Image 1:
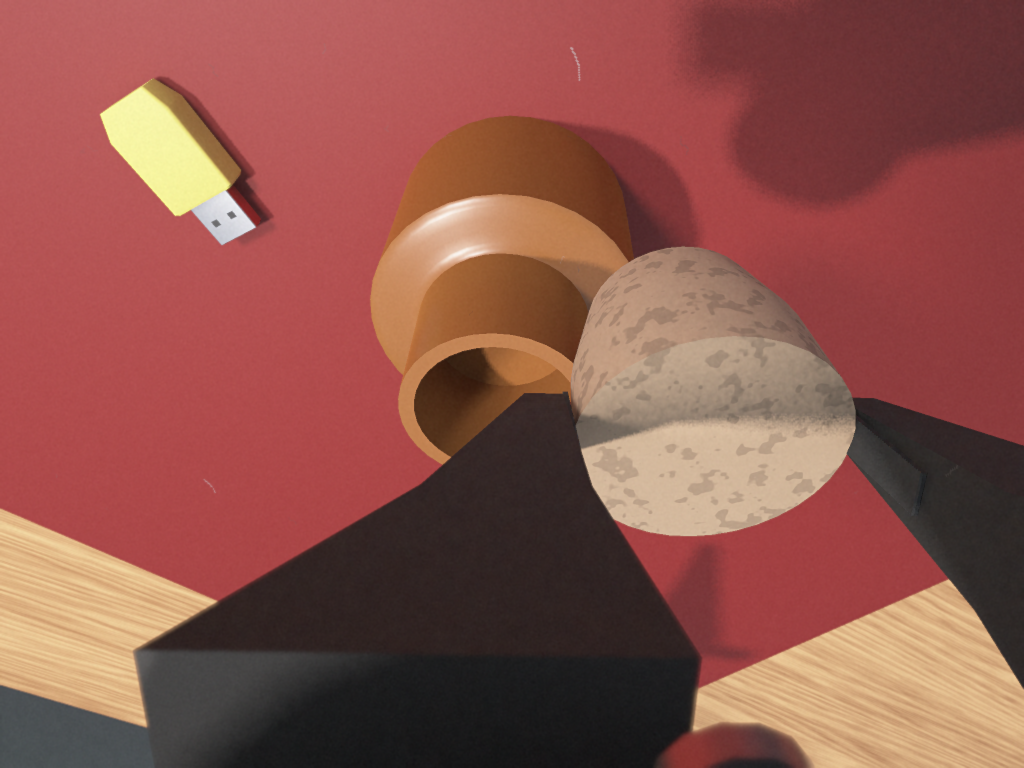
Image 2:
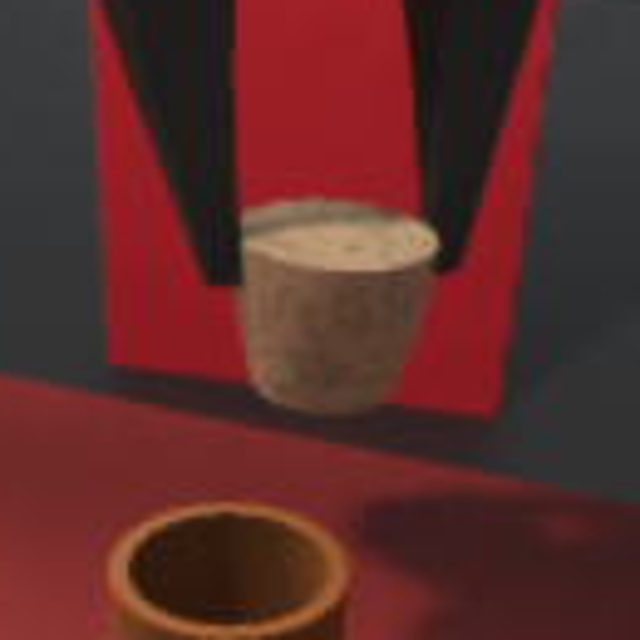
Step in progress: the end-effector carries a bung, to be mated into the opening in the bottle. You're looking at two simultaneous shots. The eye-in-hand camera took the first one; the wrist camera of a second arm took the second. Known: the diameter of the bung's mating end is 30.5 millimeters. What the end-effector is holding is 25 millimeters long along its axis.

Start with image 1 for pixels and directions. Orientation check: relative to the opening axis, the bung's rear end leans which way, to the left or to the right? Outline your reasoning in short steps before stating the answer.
Leading end at (671, 321)
20 mm back along its center line: (700, 416)
If it were straight, that would be at (692, 417)
The difference has a component of 7.5 px to the right
At about 8.37 px/mm, that's 7.5 / 8.37 = 0.9 mm
Its rear end leans asin(0.9 / 20) = 3° that way, so its leading end points to the left
=> right
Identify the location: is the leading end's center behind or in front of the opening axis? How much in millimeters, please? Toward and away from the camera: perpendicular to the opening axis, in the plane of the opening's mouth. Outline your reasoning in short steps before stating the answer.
Image 1: leading end at (671, 321), opening at (496, 412)
Image 2: leading end at (322, 381), opening at (228, 566)
Let g be the gap along the axis, d the offset away from image 1's camera, and s the offset to the right in image 1
s ≈ 28.7 mm
In image 1 it looks -15.2 mm out along the axis: 0.68 g + 0.72 d - 0.11 s = -15.2
In image 2 it looks 31.5 mm out along the axis: 0.83 g - 0.52 d + 0.21 s = 31.5
Solving: g = 12.7 mm, d = -28.7 mm
=> in front, 28.7 mm
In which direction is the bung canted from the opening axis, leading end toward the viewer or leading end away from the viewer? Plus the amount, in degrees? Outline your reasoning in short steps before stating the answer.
If it were straight, the bung would be seen about 37° from end-on
It's seen about 37° from end-on
Its rear end leans 37 - 37 = 0°
=> 0°
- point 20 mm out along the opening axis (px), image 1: (489, 495)
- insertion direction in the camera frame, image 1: [0.05, -0.64, 0.76]
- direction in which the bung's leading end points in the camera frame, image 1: [0.01, -0.64, 0.77]
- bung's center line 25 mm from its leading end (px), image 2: (336, 236)
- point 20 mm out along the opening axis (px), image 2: (229, 451)
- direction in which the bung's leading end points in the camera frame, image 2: [-0.05, 0.81, 0.59]
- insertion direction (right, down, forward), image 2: [-0.01, 0.79, 0.61]
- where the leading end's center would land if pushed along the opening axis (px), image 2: (319, 447)
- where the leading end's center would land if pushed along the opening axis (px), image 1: (661, 274)
